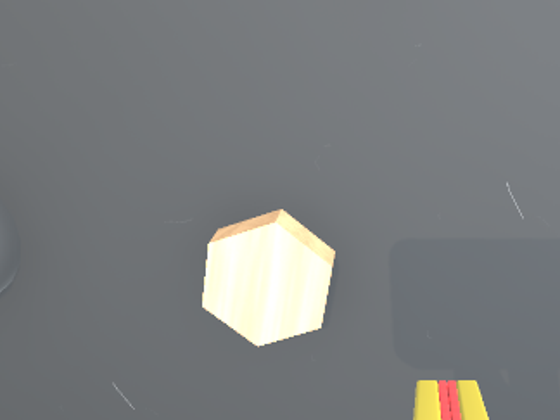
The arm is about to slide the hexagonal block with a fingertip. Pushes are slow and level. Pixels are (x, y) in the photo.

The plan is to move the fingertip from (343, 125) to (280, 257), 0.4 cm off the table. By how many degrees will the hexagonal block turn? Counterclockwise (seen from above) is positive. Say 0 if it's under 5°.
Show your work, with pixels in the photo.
In the photo, it goes mostly down.
The center of mass is at (269, 278).
The push's line passes through the center of mass.
Pushing down, through the center of mass, slides it with almost no turn.
Answer: 0
